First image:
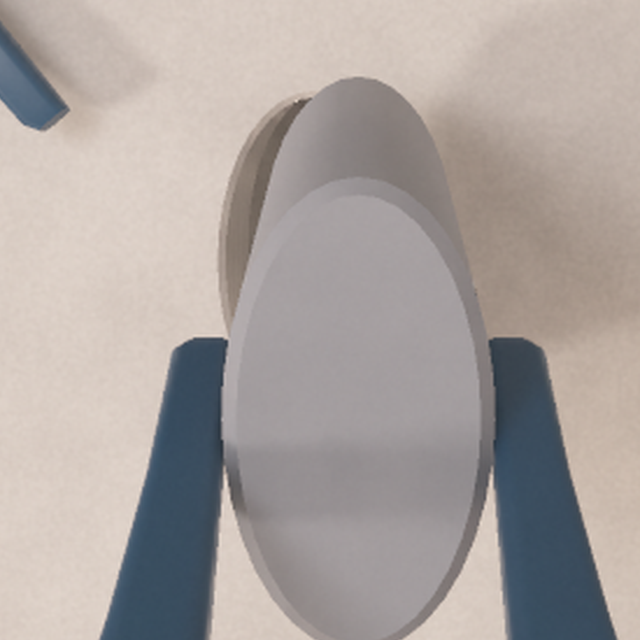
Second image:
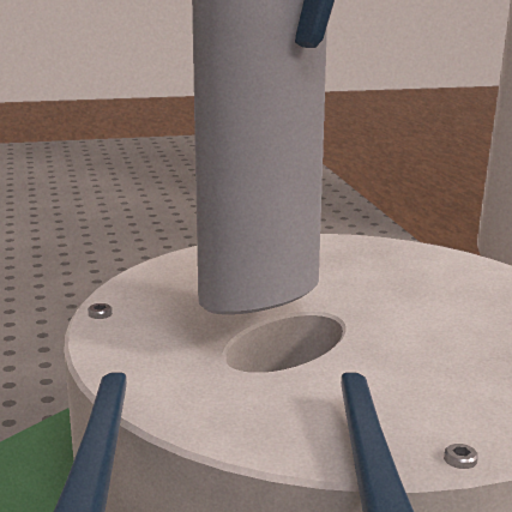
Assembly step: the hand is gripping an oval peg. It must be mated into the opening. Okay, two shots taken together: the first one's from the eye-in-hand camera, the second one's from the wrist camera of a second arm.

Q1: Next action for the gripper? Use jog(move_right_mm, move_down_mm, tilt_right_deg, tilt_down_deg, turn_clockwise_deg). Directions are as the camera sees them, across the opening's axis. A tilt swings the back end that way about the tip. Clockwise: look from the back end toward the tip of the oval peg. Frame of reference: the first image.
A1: jog(-5.9, 3.4, -4, -4, 0)
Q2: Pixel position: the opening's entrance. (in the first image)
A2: (316, 262)
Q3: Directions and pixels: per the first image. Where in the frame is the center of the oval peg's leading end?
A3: (358, 247)
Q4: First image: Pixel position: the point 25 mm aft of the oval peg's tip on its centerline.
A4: (358, 293)
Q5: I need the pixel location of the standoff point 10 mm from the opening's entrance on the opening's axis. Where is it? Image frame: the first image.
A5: (308, 274)
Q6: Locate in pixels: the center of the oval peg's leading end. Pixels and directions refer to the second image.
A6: (260, 294)
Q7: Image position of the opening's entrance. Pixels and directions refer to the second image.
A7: (286, 339)
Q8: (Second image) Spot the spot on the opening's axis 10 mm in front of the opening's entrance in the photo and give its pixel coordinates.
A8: (287, 303)
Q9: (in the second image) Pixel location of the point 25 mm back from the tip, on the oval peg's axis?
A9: (261, 193)
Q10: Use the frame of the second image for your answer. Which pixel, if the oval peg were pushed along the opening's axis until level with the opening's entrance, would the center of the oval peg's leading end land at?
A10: (259, 337)
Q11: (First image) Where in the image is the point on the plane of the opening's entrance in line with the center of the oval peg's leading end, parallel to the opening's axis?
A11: (365, 235)
